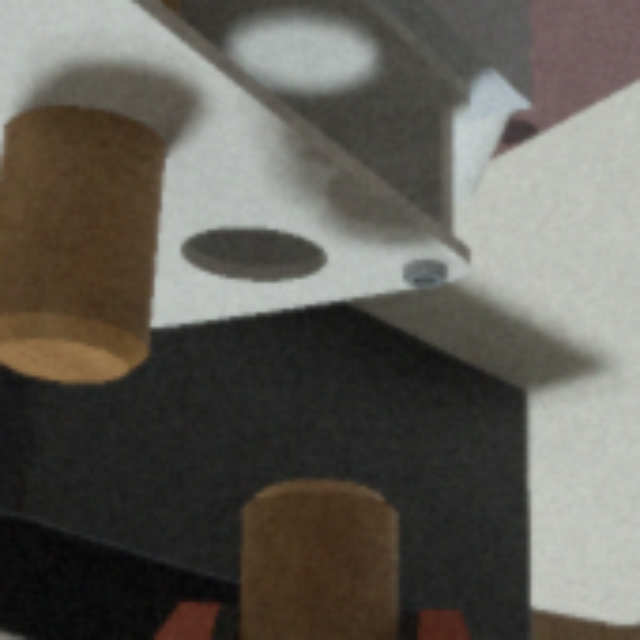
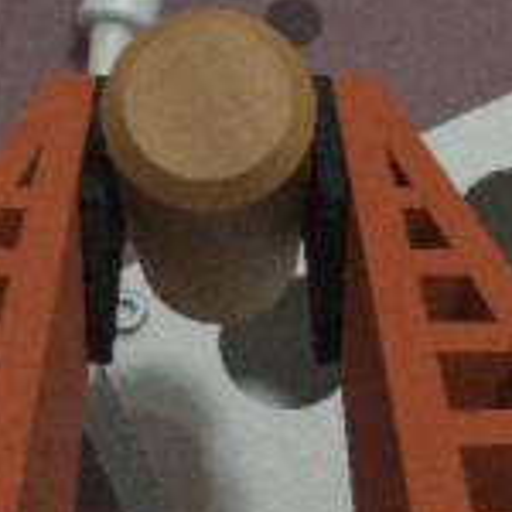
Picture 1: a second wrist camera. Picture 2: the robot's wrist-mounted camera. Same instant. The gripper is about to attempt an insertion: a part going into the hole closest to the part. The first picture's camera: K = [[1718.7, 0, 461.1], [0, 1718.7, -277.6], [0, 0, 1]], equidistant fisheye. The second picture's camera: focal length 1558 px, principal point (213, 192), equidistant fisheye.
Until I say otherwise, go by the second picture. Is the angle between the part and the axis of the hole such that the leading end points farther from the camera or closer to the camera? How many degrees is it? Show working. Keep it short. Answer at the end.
If it were straight, the part would be seen about 18° from end-on
It's seen about 15° from end-on
Its tail end leans 18 - 15 = 3° closer to the camera, so its leading end points farther from the camera
Final answer: 3 deg farther
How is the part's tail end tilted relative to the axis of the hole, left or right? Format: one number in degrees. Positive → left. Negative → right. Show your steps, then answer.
Leading end at (219, 250)
30 mm back along its center line: (212, 164)
If it were straight, that would be at (219, 146)
The difference has a component of 5.2 px left
At about 11.11 px/mm, that's 5.2 / 11.11 = 0.5 mm
Its tail end leans asin(0.5 / 30) = 1° that way, so its leading end points right
Final answer: 1
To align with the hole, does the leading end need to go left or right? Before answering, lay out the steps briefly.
Leading end at (219, 250), hole at (288, 340)
Gap along the axis ≈ 29.5 mm
Pushed straight in, it lands at (218, 322)
Its miss has a component of 71.2 px left
Scale that way ≈ 7.94 px/mm
Offset = 71.2 / 7.94 = 9.0 mm
Final answer: right
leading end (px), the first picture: (320, 497)
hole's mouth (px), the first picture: (253, 255)
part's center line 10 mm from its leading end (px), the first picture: (318, 579)
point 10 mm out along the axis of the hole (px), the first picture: (249, 332)
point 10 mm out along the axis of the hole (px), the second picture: (292, 319)
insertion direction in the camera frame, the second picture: [0.00, 0.35, 0.94]
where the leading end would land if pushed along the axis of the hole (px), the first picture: (328, 264)
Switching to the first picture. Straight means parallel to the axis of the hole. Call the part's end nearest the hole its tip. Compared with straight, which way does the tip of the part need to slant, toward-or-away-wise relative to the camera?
Toward the camera
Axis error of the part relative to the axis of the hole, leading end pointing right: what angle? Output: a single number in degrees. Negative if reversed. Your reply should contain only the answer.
-1
